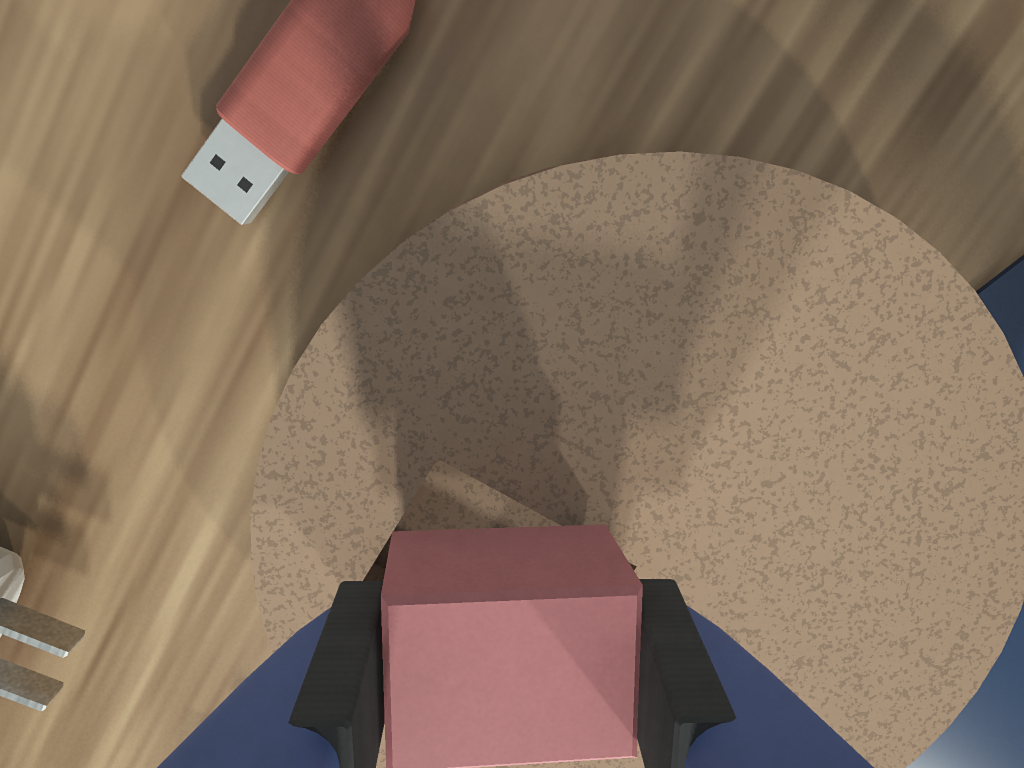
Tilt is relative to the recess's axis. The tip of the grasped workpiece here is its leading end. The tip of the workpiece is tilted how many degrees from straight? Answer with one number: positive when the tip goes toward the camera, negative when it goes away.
-6°
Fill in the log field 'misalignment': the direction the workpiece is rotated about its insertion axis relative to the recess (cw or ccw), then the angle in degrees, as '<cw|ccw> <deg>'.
ccw 31
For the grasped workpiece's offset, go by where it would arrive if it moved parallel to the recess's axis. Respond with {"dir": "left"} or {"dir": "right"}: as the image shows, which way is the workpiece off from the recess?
{"dir": "right"}
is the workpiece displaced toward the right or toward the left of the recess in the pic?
toward the right
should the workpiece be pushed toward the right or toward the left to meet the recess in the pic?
toward the left
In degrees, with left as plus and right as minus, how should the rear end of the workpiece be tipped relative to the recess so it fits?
+4°
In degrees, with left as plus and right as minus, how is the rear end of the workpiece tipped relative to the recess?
-4°
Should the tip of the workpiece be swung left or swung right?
It should be swung right.
